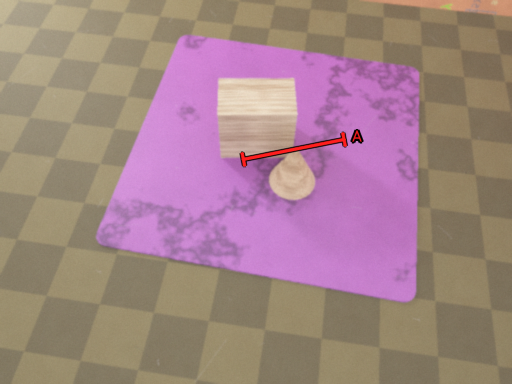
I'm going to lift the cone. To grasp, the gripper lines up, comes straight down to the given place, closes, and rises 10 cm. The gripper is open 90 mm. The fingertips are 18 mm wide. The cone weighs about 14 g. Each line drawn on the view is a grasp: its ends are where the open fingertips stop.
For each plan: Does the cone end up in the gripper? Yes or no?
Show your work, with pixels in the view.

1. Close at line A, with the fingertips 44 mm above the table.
Open fingertips: [243, 159] and [344, 139]
Way in: clear.
The fingers overlap it by 3 mm from their tips.
Width at the pads: 4 mm
Once gripped, the pads press on it about 25° from head-on.
Weight: about 14 g
Center of mass: [293, 172], 0 mm horizontally from the middle of where it's gripped
The pads can hold that.
Answer: Yes
